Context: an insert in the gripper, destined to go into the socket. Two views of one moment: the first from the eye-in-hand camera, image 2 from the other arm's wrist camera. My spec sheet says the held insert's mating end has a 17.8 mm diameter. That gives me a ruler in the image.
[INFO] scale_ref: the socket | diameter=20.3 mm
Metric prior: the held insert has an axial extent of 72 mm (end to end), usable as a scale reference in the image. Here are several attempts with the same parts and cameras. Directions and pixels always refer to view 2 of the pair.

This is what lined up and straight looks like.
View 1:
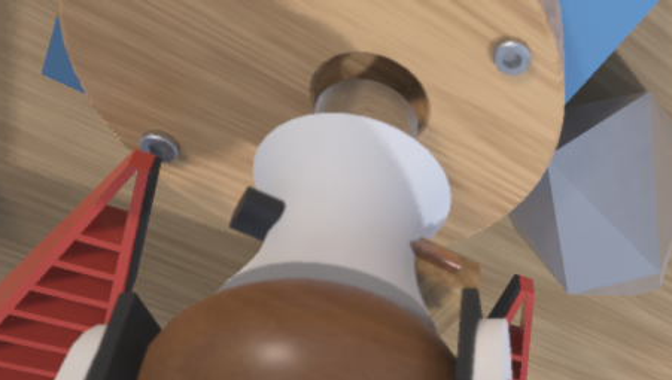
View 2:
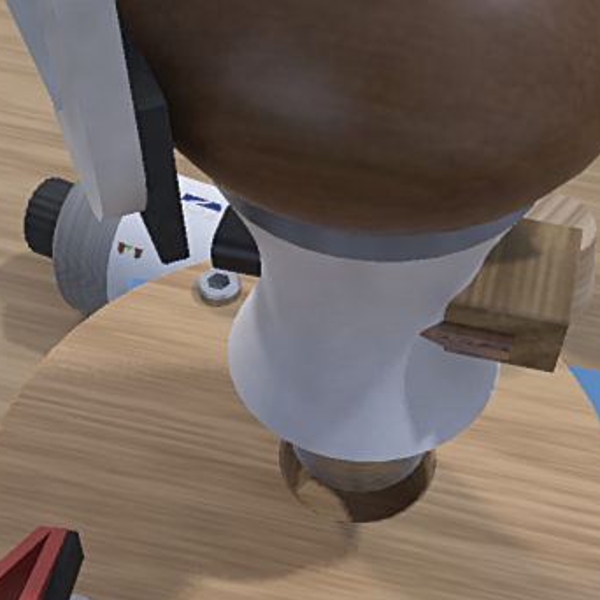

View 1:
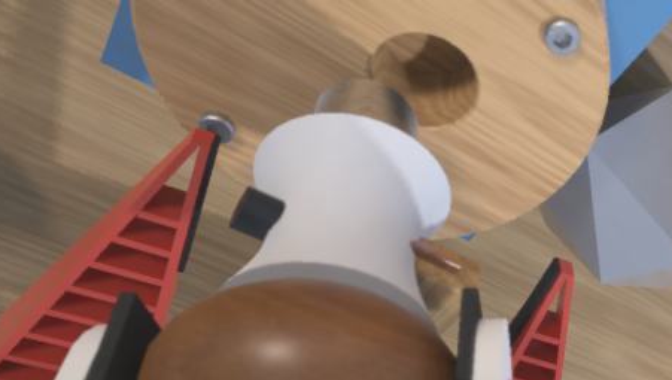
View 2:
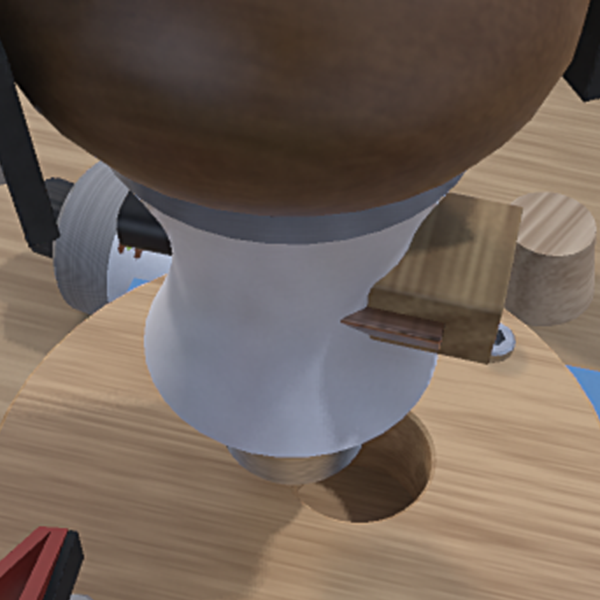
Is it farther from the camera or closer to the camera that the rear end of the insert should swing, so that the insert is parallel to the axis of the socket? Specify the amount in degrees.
1.9 degrees farther
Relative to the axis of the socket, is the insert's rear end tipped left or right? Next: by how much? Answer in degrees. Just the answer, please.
0.8 degrees right
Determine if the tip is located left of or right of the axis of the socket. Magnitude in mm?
8.3 mm left
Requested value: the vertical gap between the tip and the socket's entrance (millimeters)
11.1

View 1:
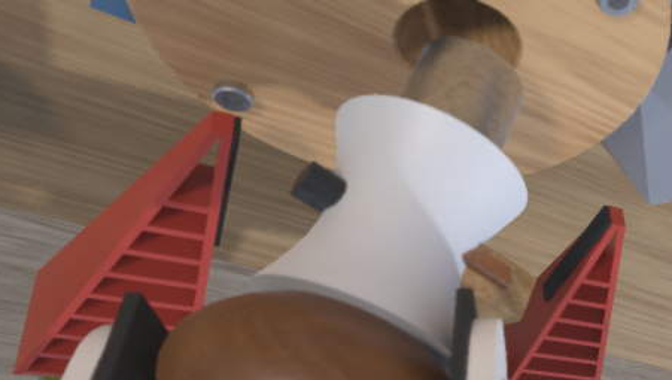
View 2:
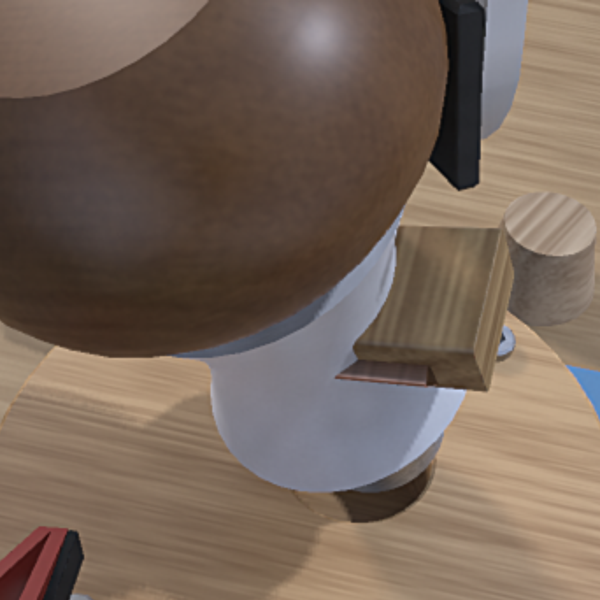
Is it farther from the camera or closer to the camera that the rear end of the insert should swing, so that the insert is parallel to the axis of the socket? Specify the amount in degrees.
10.1 degrees farther
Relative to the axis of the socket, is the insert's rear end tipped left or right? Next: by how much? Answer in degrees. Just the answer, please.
17.9 degrees left
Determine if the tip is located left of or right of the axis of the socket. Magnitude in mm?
2.7 mm right
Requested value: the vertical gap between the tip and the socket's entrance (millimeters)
5.3

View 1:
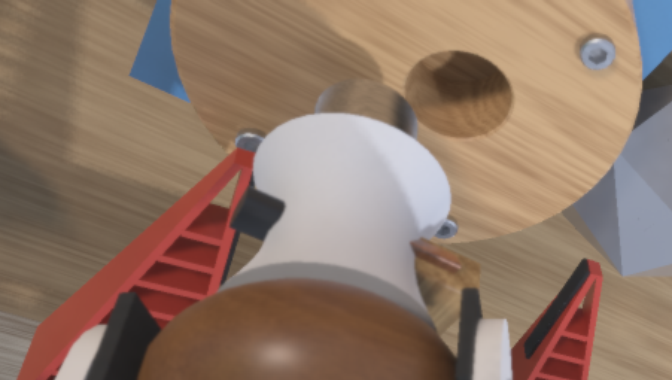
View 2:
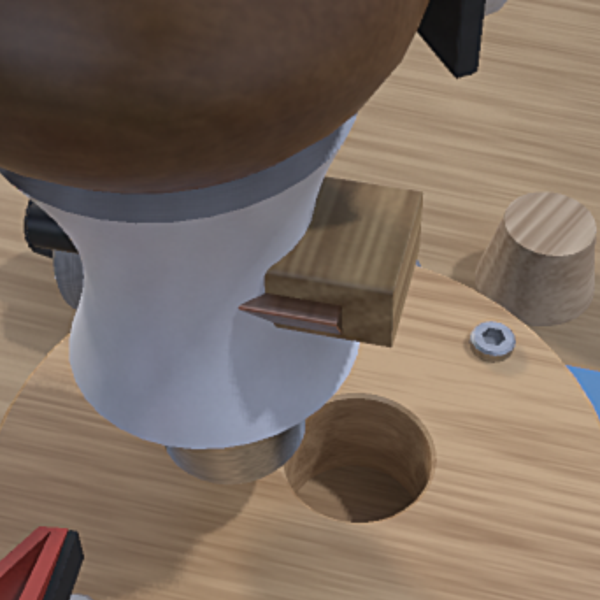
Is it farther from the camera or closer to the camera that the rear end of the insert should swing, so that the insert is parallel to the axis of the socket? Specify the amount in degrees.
0.6 degrees closer
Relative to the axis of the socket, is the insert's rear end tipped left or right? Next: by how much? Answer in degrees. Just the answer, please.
2.2 degrees left
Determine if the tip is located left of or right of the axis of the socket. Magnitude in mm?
15.8 mm left
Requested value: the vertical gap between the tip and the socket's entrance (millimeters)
9.8

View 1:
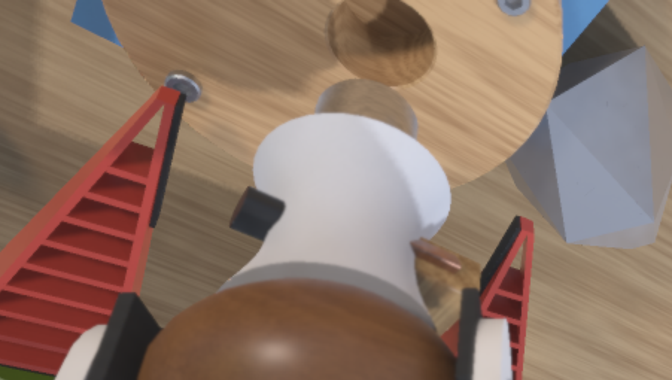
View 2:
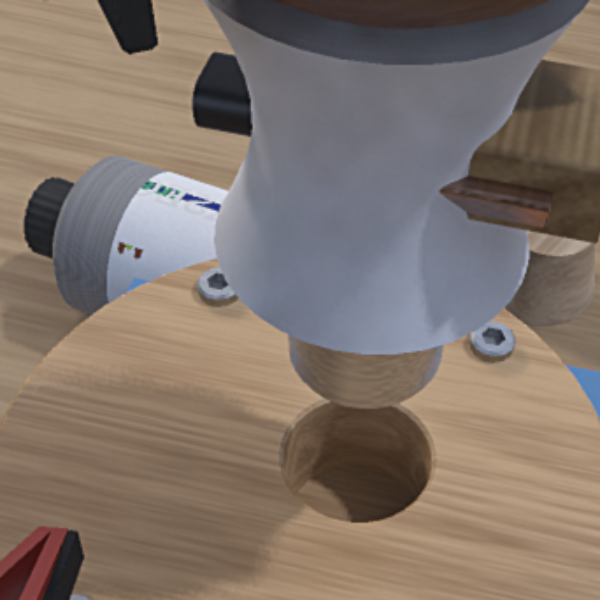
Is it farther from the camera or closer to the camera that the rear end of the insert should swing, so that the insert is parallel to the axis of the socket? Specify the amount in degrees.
0.0 degrees
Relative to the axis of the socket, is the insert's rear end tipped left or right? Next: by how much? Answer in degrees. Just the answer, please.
0.0 degrees
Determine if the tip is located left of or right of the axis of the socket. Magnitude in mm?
0.1 mm right
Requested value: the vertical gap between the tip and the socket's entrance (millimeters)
22.2

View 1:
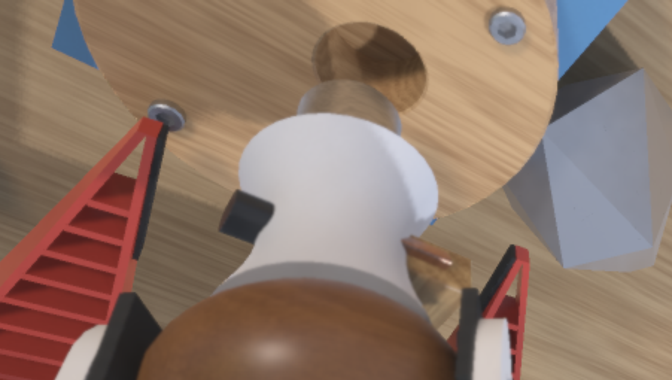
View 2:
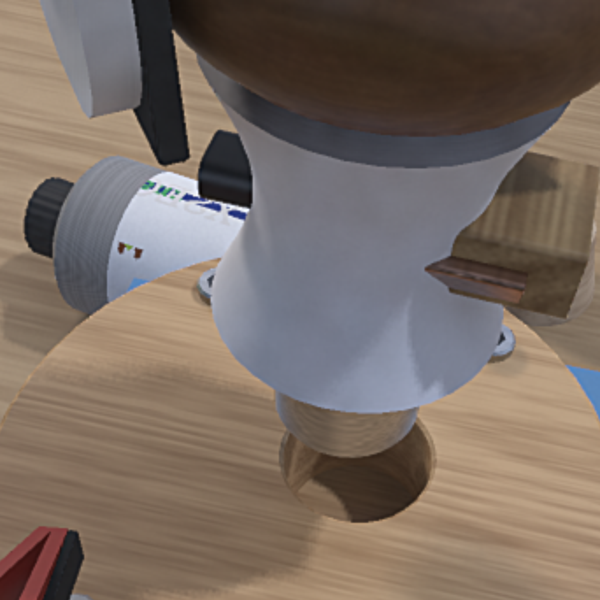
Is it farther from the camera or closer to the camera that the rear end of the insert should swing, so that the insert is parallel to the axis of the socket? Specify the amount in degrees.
1.4 degrees closer
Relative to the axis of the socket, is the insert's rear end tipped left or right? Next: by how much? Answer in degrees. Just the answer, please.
2.6 degrees right
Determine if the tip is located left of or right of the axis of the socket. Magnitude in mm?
1.8 mm left
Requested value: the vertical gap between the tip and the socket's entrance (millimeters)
13.4
